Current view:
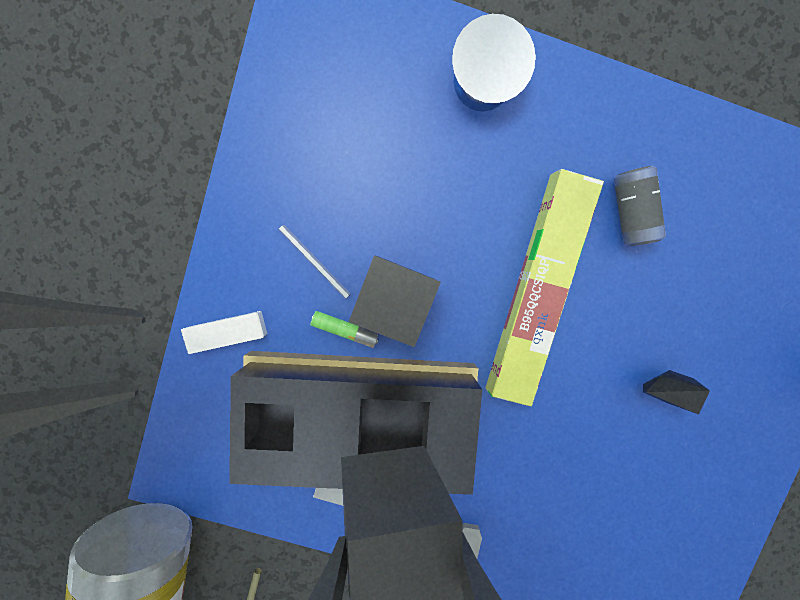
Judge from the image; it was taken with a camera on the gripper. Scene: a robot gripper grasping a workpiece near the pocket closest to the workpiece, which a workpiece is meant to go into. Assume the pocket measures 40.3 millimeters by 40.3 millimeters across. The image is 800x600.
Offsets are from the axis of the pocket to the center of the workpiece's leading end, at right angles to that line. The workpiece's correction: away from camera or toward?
Toward the camera.
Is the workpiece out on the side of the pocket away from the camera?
Yes
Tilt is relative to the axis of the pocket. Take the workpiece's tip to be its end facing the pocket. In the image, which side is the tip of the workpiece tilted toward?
Left
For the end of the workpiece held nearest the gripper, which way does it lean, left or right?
right
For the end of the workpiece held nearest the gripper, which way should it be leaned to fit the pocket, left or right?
left
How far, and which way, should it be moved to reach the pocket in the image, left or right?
4.1 mm right
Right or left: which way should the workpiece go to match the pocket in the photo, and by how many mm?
Right, 4.1 mm
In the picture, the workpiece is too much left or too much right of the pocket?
Too much left
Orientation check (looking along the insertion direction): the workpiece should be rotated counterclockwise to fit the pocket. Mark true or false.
False
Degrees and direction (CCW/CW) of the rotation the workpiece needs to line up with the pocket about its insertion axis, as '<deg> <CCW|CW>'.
5 CW
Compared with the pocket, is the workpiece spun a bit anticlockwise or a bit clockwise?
anticlockwise
